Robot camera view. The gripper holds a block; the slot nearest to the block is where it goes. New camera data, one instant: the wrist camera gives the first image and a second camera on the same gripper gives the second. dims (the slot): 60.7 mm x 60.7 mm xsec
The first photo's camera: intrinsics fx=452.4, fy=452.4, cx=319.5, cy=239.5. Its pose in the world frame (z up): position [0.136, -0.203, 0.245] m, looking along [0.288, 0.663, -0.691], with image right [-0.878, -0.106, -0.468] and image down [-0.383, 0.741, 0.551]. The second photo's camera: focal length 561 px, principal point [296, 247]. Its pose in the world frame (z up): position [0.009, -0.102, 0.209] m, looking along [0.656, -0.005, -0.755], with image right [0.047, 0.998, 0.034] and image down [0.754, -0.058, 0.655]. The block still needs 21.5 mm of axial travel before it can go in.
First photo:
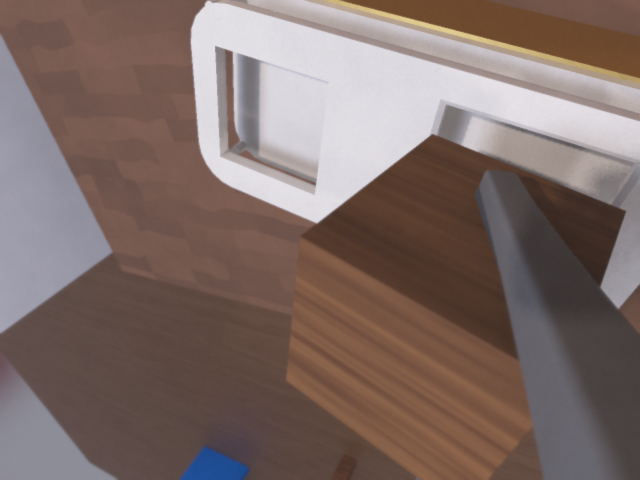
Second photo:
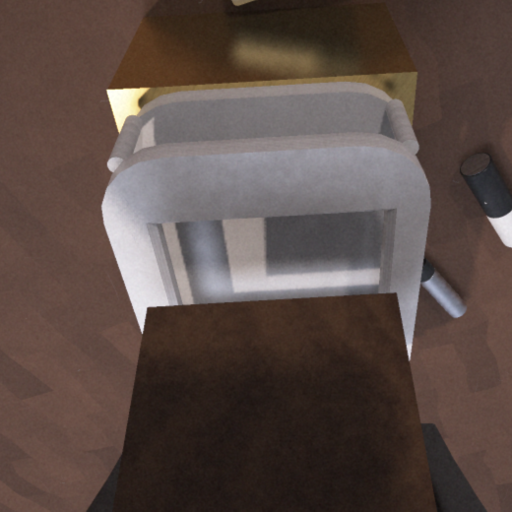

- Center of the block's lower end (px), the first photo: [487, 242]
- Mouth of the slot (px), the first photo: [500, 209]
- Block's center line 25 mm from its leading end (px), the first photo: [457, 283]
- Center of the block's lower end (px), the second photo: [280, 361]
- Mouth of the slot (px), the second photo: [279, 302]
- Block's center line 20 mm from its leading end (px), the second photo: [281, 434]
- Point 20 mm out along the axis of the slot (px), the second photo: [280, 356]
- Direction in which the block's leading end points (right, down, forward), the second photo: [-0.03, -0.76, 0.65]
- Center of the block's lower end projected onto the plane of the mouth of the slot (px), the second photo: [279, 302]
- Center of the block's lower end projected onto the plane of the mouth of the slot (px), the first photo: [500, 209]

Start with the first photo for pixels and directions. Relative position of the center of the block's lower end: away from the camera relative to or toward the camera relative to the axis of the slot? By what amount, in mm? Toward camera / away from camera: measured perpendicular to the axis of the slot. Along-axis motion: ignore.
0.0 mm

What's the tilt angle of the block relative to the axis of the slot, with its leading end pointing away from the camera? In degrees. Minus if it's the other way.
1.0

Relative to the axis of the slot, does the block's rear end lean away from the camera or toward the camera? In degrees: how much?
Toward, 1.0°

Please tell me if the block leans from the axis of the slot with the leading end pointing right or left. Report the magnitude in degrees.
Right, 8.3°

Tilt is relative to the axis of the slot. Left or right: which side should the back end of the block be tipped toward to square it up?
Right
